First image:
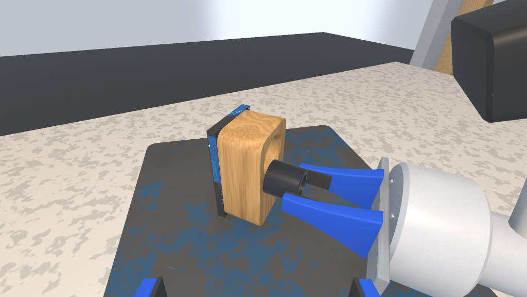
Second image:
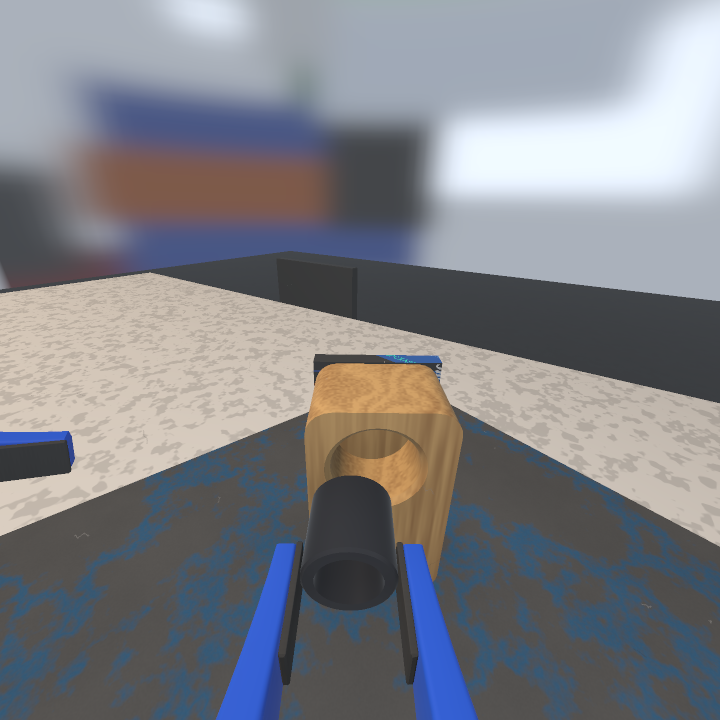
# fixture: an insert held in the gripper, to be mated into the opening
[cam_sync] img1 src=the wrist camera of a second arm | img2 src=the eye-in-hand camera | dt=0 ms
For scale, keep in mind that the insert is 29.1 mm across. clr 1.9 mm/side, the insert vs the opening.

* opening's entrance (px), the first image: (273, 155)
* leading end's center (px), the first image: (270, 176)
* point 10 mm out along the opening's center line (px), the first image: (284, 158)
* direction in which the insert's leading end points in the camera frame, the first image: [-0.90, -0.26, 0.35]
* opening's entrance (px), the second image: (376, 471)
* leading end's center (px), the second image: (351, 505)
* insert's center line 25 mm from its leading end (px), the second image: (349, 574)
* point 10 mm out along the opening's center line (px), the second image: (377, 493)
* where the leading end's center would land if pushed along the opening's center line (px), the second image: (351, 501)
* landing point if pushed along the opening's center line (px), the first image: (268, 175)
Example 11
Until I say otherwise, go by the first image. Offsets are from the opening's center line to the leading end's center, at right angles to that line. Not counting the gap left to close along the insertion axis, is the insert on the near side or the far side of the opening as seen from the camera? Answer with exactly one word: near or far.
far
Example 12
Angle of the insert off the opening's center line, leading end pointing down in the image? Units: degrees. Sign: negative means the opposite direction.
-0.8
